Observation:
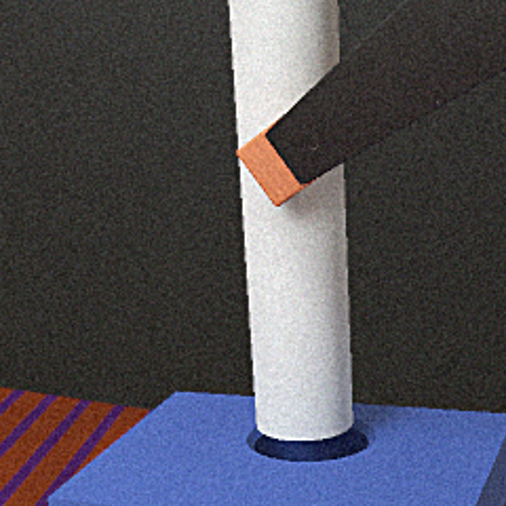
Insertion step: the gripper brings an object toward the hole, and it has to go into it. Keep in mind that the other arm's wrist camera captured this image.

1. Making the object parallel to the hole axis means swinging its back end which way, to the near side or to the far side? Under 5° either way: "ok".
ok

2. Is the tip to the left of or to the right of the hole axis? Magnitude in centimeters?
left, 0.15 cm

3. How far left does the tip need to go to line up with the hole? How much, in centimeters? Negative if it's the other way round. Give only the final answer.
-0.15
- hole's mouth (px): (310, 436)
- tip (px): (304, 423)
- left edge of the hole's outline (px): (253, 439)
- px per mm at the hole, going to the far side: 1.3
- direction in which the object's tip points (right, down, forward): [0.10, 0.94, 0.32]
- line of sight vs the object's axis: 69°
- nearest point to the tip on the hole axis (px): (309, 423)
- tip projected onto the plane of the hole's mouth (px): (305, 436)
